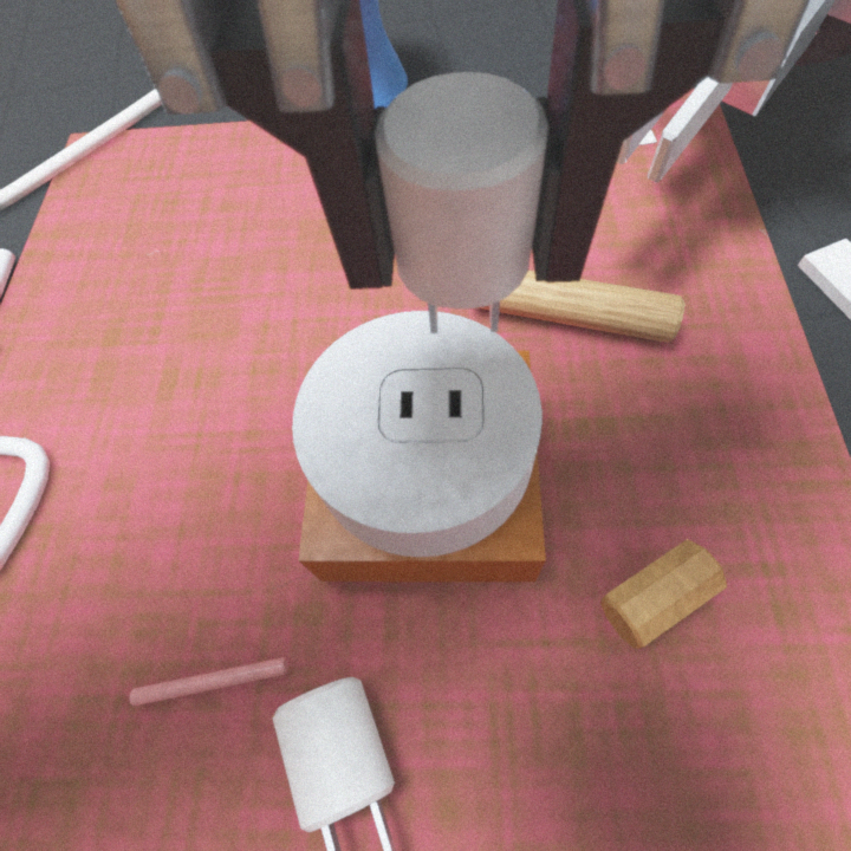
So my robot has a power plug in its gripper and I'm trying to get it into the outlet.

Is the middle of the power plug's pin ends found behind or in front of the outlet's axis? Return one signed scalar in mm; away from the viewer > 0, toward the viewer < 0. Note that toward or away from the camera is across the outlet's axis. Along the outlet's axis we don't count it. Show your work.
Leading end at (463, 321), outlet at (430, 404)
Gap along the axis ≈ 30.6 mm
Pushed straight in, it lands at (465, 392)
Its miss has a component of 8.7 px away from the viewer
Scale that way ≈ 3.33 px/mm
Offset = 8.7 / 3.33 = 2.6 mm
=> 2.6
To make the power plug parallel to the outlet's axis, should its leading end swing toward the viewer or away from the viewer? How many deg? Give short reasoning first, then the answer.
Leading end at (463, 321)
30 mm back along its center line: (462, 215)
If it were straight, that would be at (461, 213)
The difference has a component of 2.3 px toward the viewer
At about 4.34 px/mm, that's 2.3 / 4.34 = 0.5 mm
Its upper end leans asin(0.5 / 30) = 1° that way, so its leading end points away from the viewer
=> Toward, 1 degree
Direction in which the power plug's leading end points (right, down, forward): [0.07, 0.43, 0.90]
